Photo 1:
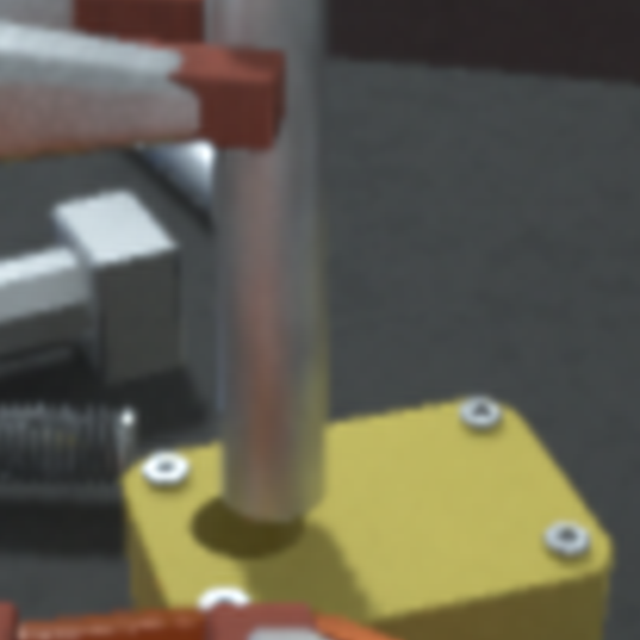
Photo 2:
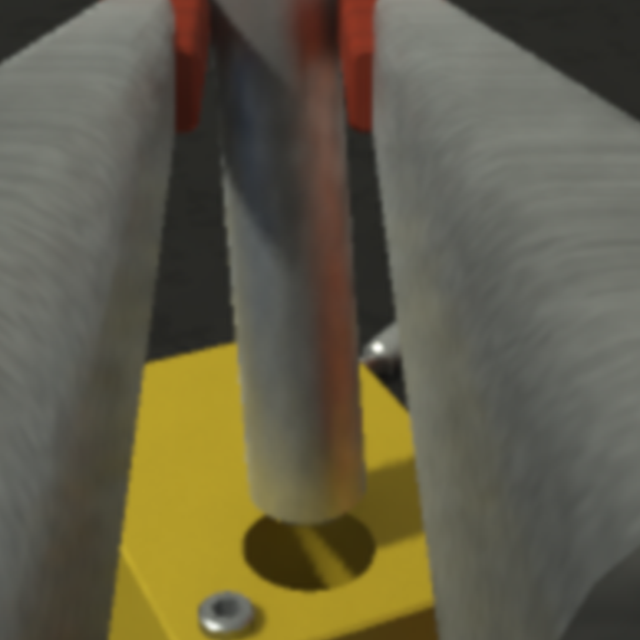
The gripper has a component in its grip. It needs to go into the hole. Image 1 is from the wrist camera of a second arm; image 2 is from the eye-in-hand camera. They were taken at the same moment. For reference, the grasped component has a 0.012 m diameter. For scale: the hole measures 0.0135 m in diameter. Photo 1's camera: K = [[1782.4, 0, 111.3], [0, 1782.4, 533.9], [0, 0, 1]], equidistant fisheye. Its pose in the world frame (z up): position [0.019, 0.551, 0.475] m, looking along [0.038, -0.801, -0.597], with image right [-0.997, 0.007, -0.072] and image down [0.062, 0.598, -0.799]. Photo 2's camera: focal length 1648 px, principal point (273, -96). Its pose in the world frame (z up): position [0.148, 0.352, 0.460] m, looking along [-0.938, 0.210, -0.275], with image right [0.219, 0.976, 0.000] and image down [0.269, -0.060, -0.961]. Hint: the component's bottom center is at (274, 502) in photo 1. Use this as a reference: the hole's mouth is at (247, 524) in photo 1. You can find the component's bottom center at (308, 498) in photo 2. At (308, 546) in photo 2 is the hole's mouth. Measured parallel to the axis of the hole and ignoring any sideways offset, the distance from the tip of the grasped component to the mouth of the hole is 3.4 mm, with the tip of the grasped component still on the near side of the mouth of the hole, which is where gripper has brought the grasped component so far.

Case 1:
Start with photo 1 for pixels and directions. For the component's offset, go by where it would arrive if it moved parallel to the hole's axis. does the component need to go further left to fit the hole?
yes
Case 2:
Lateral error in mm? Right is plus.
3.1 mm
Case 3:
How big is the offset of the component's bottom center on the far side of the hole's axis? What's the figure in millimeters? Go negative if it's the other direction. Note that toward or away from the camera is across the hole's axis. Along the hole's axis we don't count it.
-0.5
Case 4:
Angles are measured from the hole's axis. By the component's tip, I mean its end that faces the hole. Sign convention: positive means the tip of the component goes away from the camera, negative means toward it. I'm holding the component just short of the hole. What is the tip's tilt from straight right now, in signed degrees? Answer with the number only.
-4
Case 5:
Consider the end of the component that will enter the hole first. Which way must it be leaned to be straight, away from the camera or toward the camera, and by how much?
Away from the camera, 4°
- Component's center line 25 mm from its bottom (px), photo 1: (271, 304)
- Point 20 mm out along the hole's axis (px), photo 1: (242, 377)
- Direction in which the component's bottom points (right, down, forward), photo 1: [0.06, 0.84, 0.54]
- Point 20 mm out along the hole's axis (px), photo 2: (309, 371)
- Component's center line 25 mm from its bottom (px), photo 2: (292, 278)
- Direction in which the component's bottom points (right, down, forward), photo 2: [0.07, 0.96, 0.27]
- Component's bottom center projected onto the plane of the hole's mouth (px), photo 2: (308, 526)
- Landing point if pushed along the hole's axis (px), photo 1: (274, 526)
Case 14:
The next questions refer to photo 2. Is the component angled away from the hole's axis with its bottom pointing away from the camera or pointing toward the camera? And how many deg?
0°
